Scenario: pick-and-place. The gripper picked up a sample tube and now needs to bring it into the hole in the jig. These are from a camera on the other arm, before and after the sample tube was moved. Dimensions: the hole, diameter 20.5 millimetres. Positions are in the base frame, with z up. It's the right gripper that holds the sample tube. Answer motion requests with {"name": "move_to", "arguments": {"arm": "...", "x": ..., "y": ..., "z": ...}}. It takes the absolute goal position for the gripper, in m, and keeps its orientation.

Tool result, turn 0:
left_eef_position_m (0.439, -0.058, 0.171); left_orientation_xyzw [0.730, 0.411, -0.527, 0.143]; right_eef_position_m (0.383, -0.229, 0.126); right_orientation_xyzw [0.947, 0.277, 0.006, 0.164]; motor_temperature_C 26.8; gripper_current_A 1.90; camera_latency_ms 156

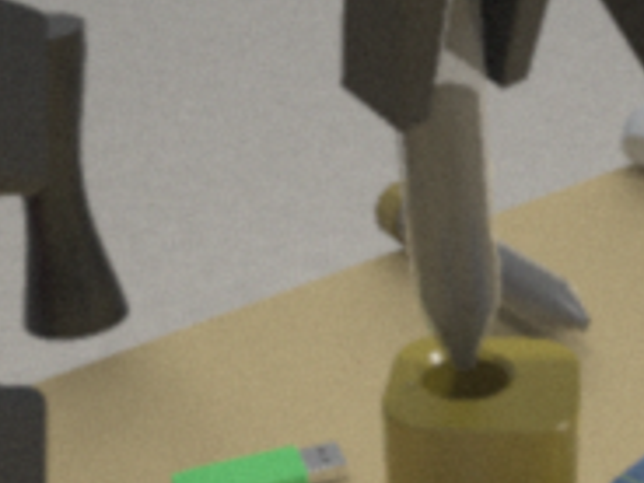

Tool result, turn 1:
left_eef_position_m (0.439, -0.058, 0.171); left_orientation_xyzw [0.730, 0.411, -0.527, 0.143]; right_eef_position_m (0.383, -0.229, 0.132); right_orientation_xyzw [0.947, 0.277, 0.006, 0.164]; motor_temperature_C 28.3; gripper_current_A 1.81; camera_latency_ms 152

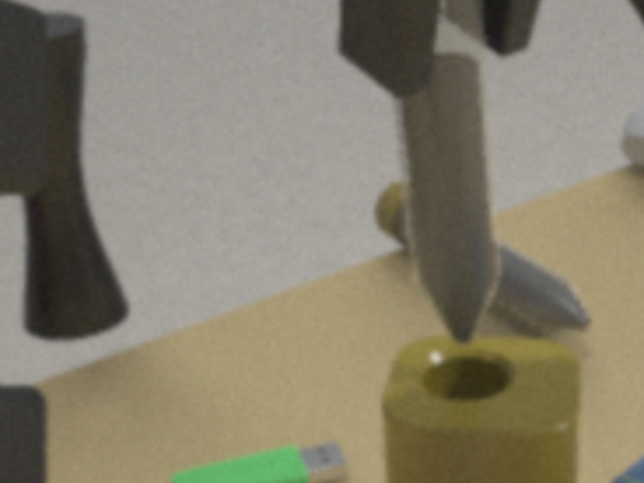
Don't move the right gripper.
{"name": "move_to", "arguments": {"arm": "right", "x": 0.383, "y": -0.229, "z": 0.132}}
